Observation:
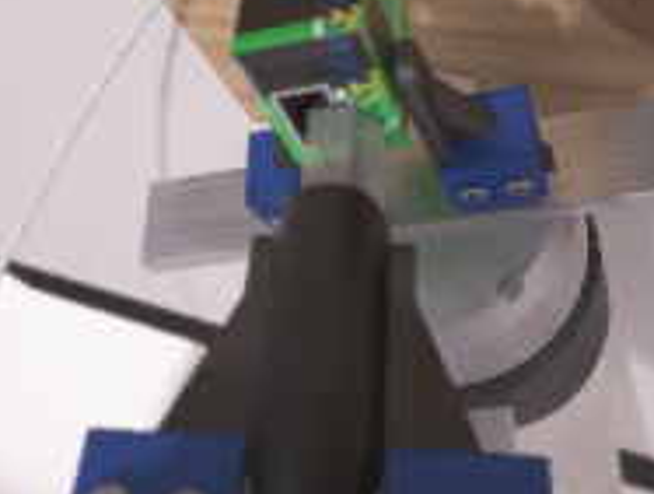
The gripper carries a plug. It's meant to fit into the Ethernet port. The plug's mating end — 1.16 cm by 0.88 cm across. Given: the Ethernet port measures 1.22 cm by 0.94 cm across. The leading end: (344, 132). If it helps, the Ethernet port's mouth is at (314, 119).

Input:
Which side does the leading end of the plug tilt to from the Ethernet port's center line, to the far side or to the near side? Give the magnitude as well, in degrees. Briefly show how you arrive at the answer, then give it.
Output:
If it were straight, the plug would be seen about 52° from end-on
It's seen about 50° from end-on
Its rear end leans 52 - 50 = 2° to the near side, so its leading end points to the far side
Answer: 2 deg to the far side
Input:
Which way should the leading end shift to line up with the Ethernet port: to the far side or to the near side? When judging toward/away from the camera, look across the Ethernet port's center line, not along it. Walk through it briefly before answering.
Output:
Leading end at (344, 132), Ethernet port at (314, 119)
Gap along the axis ≈ 0.4 mm
Pushed straight in, it lands at (344, 129)
Its miss has a component of 8.3 px to the far side
Scale that way ≈ 4.31 px/mm
Offset = 8.3 / 4.31 = 1.9 mm
Answer: near side
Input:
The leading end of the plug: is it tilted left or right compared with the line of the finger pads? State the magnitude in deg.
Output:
0 deg
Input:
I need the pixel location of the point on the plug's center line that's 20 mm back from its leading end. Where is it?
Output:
(334, 249)
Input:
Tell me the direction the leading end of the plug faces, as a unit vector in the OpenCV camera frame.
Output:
[0.05, -0.74, 0.67]
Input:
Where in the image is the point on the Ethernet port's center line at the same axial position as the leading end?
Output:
(314, 121)
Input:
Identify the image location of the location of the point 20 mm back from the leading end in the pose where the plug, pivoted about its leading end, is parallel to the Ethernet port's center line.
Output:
(337, 253)
